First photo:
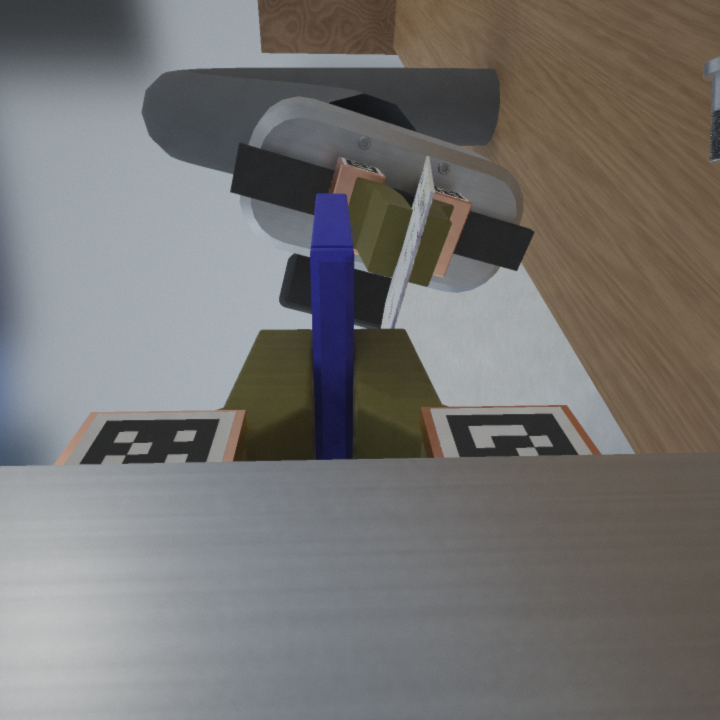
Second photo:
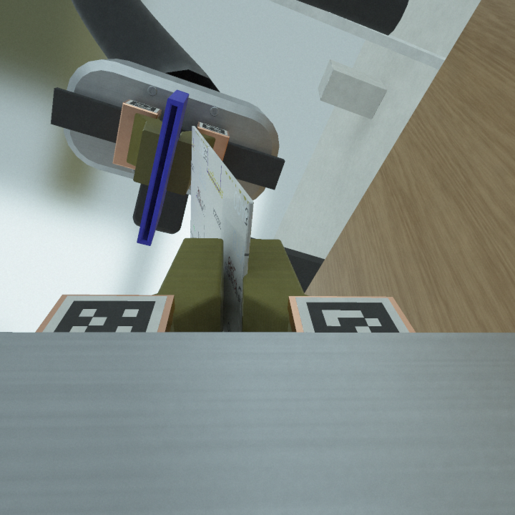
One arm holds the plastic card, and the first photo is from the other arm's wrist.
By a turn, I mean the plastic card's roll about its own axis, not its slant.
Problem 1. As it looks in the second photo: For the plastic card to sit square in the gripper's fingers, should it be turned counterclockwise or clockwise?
counterclockwise
